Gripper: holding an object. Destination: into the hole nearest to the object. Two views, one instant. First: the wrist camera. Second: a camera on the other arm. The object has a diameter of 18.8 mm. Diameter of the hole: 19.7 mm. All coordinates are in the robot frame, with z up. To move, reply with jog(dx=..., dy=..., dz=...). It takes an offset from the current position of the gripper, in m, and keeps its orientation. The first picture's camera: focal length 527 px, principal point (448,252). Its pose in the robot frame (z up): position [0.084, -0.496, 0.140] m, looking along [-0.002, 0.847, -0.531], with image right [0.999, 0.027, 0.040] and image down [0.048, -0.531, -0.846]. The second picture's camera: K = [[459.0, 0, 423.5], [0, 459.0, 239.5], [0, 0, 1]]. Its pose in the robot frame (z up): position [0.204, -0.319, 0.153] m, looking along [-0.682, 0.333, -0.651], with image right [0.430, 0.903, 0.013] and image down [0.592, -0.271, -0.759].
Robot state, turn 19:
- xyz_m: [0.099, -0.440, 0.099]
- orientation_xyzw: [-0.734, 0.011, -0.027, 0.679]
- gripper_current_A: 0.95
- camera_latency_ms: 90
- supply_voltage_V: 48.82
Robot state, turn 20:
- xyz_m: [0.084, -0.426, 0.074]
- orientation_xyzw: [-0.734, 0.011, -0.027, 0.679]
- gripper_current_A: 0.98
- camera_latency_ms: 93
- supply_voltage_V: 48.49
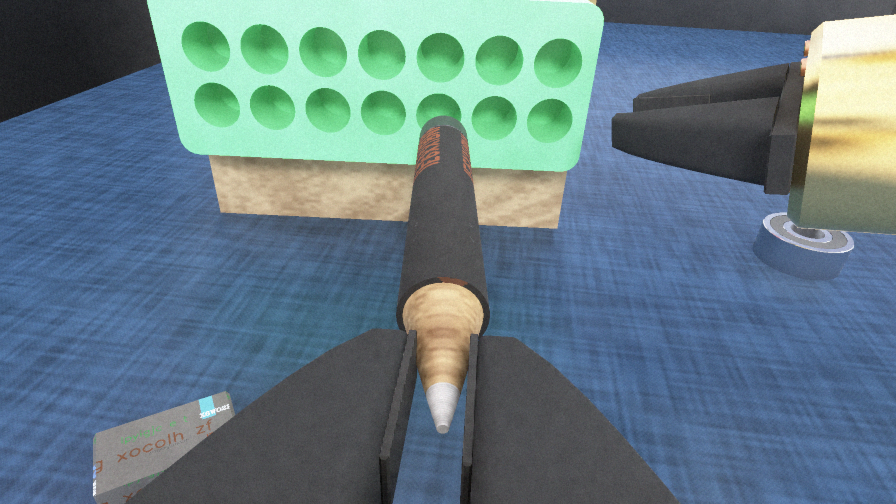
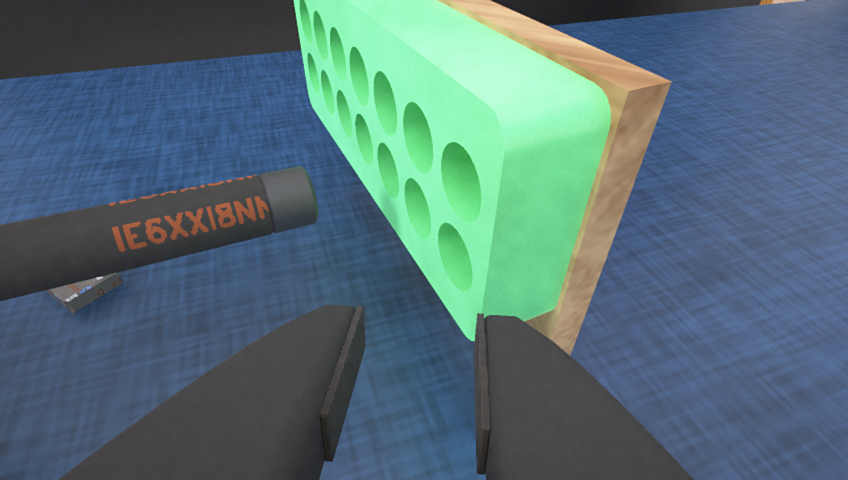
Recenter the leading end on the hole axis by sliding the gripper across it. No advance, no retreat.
jog(dx=-0.003, dy=0.000, dz=0.000)
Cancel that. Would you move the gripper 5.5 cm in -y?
jog(dx=0.000, dy=-0.055, dz=0.000)
